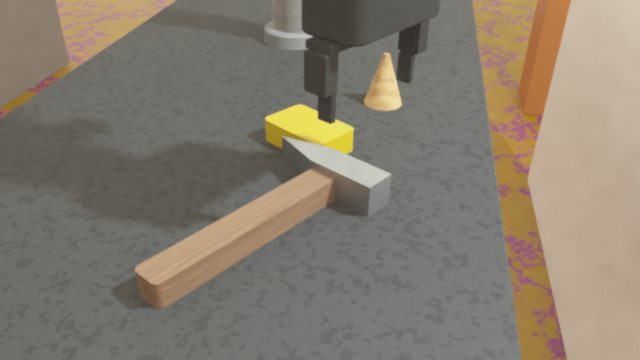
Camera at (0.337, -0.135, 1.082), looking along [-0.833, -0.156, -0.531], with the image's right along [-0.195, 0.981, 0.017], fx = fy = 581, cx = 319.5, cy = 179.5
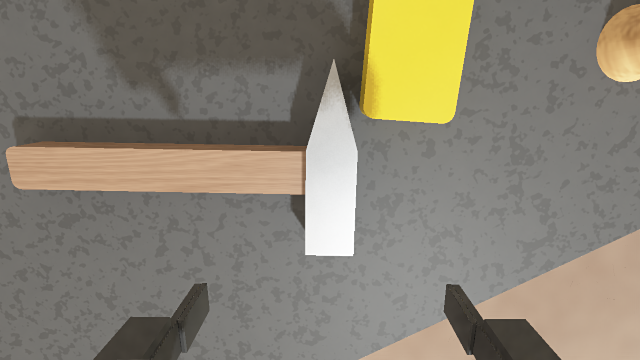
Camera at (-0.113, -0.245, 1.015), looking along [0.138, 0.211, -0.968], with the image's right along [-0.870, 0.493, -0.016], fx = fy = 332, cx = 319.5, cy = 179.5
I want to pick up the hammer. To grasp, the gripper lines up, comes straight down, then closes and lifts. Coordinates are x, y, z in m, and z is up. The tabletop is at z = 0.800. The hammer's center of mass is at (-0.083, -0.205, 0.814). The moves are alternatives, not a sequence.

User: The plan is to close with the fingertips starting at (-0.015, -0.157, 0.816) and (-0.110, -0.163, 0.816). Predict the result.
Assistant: It slips out as the fingers close.

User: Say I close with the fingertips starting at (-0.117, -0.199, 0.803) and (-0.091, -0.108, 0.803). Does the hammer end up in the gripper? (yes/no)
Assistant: no
